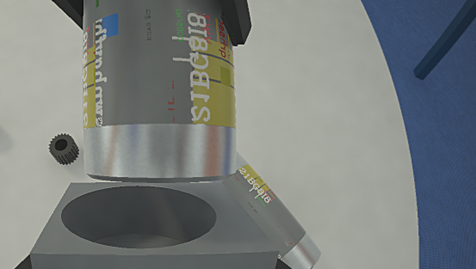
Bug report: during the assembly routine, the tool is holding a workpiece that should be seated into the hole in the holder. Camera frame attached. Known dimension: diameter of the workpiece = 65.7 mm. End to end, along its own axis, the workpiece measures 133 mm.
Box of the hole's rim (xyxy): [61, 186, 216, 248]
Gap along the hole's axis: 16.2 mm
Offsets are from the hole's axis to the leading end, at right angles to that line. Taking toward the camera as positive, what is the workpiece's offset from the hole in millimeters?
-2.4 mm
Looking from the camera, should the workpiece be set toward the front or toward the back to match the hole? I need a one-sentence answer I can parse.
It should be set toward the front.
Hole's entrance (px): [138, 209]
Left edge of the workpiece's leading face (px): [90, 175]
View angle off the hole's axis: 67 degrees
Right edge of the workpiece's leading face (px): [228, 174]
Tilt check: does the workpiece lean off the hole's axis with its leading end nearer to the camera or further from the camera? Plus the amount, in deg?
11 degrees nearer
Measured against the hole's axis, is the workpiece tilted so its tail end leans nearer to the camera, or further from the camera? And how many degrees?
11 degrees further
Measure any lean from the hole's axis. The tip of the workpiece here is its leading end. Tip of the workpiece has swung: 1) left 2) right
2
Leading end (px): [160, 174]
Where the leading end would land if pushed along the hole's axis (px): [159, 208]
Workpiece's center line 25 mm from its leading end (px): [159, 117]
